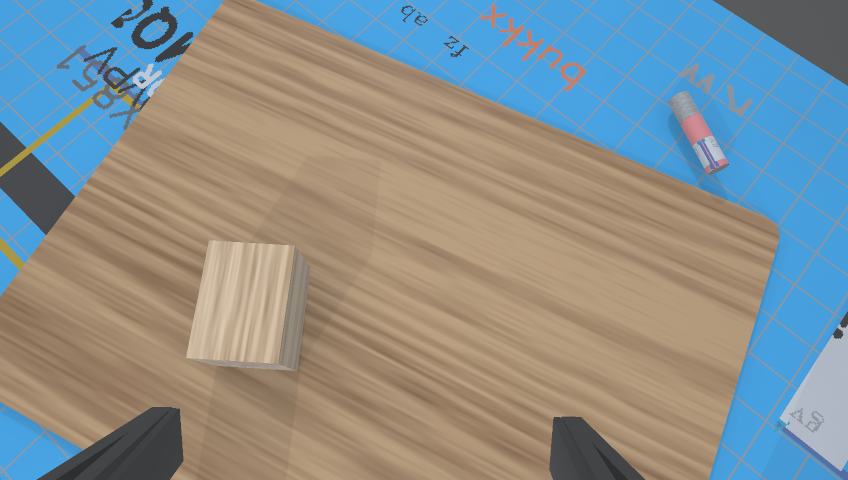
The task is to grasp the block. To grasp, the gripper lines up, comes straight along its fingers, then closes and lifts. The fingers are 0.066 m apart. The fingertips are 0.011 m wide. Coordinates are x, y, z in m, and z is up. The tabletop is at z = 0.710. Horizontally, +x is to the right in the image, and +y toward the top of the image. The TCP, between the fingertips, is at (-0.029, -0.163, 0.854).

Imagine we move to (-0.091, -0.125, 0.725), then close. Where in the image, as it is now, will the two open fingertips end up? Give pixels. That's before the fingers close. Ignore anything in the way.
(176, 329) and (330, 332)

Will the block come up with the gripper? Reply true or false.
true
